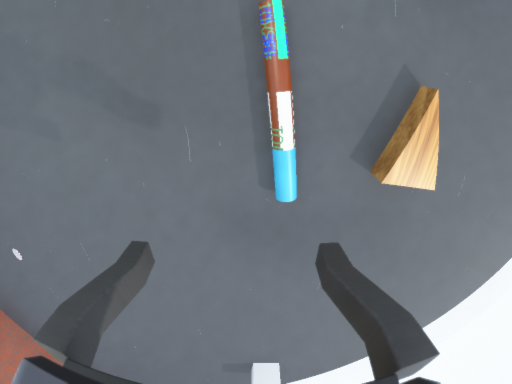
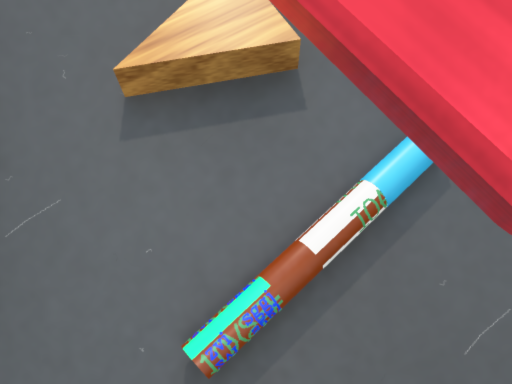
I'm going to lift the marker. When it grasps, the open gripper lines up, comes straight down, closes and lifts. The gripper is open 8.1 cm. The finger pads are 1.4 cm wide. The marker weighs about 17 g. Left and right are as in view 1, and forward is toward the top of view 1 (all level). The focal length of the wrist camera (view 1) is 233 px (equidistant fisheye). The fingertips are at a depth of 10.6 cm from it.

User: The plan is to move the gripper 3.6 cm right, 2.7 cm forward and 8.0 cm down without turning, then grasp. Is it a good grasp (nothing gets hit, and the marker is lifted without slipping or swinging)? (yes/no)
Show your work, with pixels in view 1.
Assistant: Open fingertips: [233, 148] and [342, 150]
Their height above the table: 0.5 cm
Way in: clear.
The fingers overlap it by 1.1 cm from their tips.
Width at the pads: 1.7 cm
Once gripped, the pads press on it head-on.
Weight: about 17 g
Center of mass: [280, 105], 3.1 cm horizontally from the middle of where it's gripped
The pads can hold that.
Answer: yes

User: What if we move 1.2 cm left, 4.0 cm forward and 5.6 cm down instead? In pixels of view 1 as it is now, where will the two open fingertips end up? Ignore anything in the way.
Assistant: [154, 143] and [283, 139]

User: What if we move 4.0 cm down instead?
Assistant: [173, 210] and [302, 209]

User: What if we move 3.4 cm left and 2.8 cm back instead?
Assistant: [117, 282] and [247, 293]

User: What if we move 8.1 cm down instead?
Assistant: [188, 182] and [292, 181]
